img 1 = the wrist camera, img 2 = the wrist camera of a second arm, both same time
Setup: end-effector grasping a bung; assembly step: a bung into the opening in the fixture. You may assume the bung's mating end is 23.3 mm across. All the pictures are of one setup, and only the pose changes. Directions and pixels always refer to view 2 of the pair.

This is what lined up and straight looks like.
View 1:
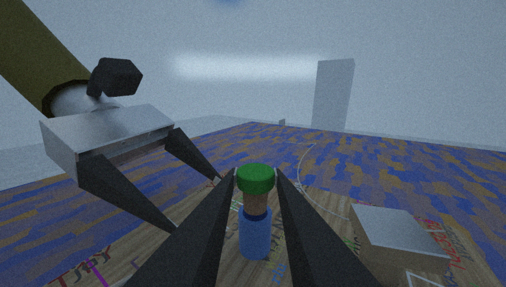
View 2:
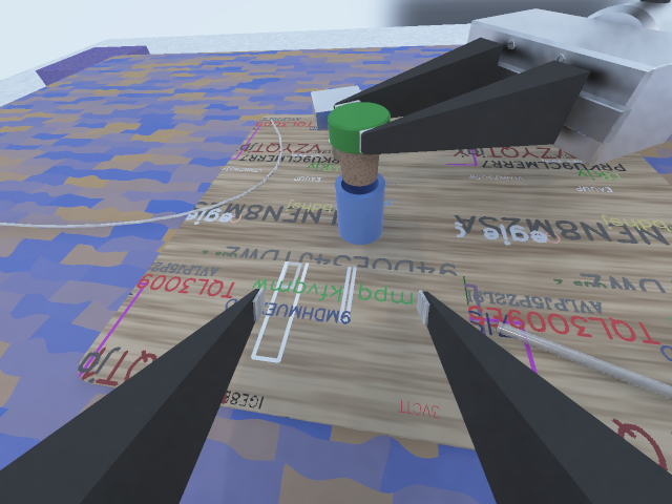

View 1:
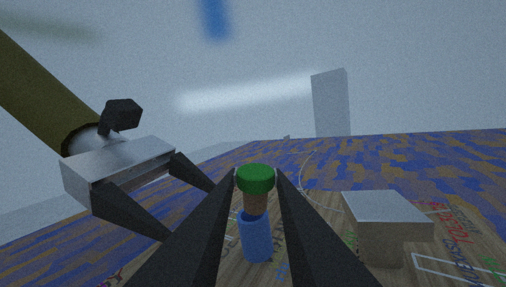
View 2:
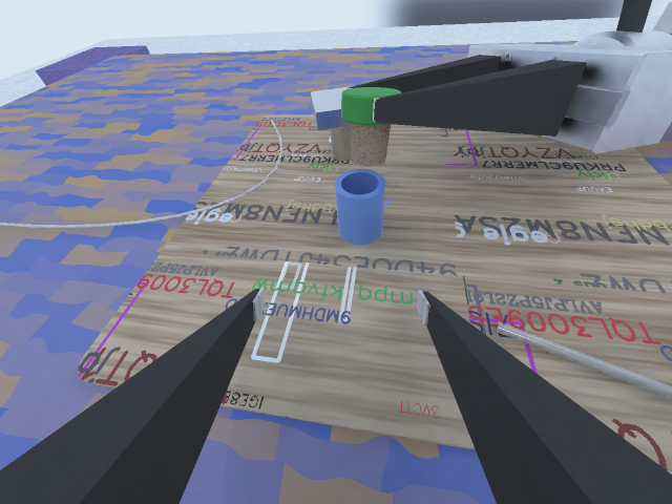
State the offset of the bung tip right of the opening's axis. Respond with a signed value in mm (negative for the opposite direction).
5
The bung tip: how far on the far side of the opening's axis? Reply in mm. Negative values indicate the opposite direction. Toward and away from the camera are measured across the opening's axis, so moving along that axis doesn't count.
8
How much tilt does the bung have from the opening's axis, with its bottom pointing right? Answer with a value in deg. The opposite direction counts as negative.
-3
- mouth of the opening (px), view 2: x=359, y=183
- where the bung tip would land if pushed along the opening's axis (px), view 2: x=367, y=175
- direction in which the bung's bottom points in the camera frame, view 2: [0.01, 0.81, 0.58]

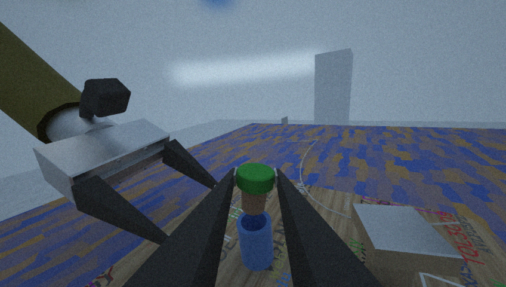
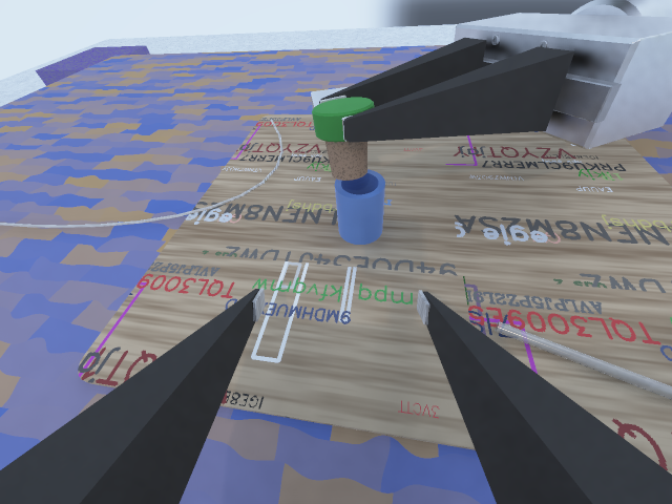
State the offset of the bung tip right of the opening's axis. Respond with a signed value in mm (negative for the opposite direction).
-6
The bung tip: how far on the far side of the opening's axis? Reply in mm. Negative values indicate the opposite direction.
-2
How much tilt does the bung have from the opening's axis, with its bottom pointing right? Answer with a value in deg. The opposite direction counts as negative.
4
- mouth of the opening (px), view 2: x=359, y=183
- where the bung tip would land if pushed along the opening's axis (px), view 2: x=350, y=185
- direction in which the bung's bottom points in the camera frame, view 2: [0.13, 0.78, 0.61]

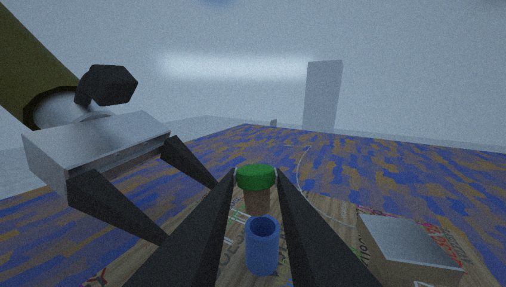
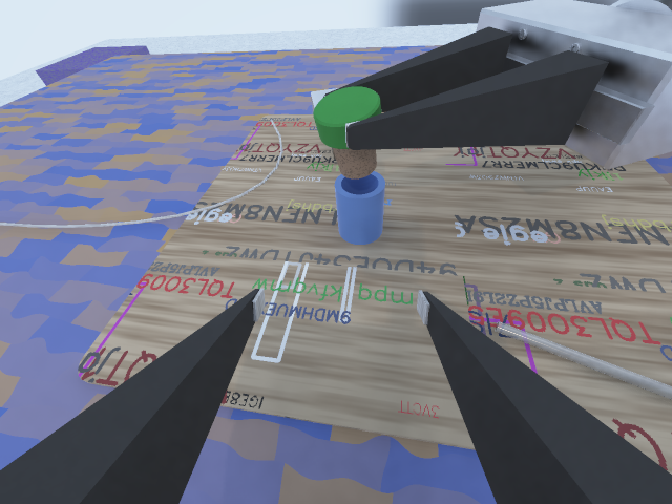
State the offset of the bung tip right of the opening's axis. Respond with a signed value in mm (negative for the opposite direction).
-1
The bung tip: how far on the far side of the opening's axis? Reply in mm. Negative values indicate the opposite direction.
-5
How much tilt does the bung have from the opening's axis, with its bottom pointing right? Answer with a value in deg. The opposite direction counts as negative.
8
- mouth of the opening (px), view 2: x=359, y=183
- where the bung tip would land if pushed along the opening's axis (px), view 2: x=358, y=187
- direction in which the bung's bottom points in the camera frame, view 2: [0.22, 0.57, 0.79]

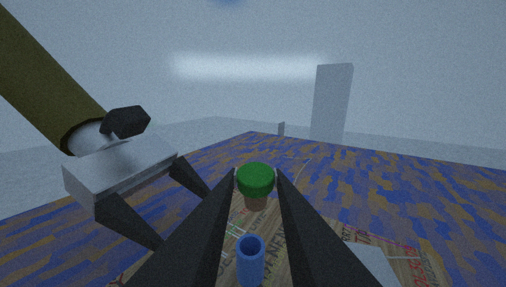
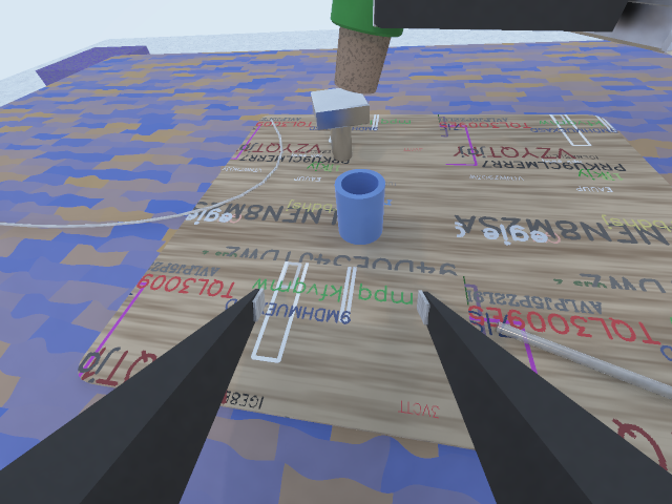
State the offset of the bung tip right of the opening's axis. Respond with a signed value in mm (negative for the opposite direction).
-1
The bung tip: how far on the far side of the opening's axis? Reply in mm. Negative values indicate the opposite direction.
5
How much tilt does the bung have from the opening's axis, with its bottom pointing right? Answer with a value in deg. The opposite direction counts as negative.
-13
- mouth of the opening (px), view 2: x=359, y=183
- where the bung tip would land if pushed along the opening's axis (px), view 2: x=357, y=178
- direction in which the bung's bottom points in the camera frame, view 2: [-0.16, 0.72, 0.67]

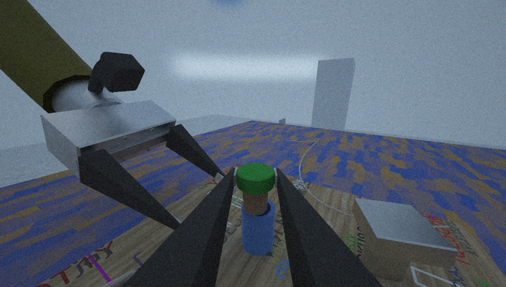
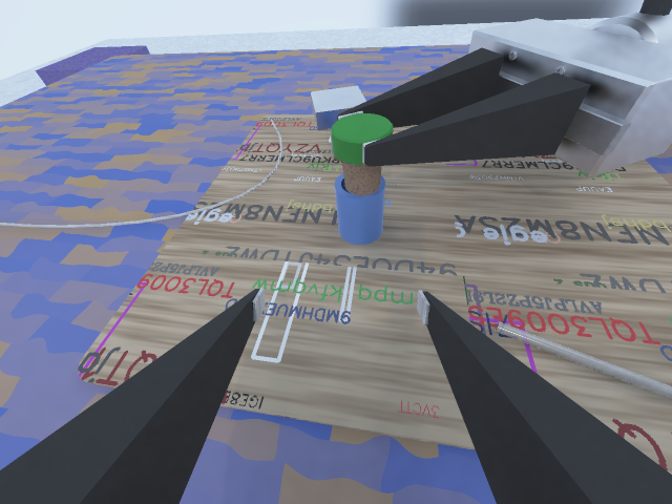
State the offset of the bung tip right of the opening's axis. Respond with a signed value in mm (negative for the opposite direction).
2
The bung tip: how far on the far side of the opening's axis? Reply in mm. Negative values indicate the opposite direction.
-2
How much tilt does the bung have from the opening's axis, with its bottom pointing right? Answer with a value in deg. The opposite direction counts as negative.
0
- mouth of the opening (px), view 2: x=359, y=183
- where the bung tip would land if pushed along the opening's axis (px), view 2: x=362, y=185
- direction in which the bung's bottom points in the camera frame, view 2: [0.07, 0.68, 0.73]
